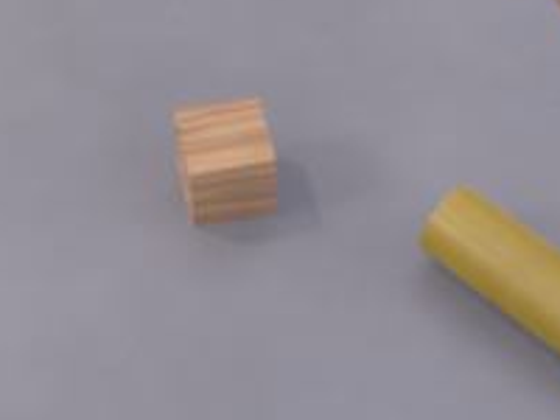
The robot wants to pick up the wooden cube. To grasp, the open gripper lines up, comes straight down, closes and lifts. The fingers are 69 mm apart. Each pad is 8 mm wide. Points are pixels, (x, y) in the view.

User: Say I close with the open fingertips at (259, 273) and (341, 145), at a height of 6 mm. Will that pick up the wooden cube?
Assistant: No.
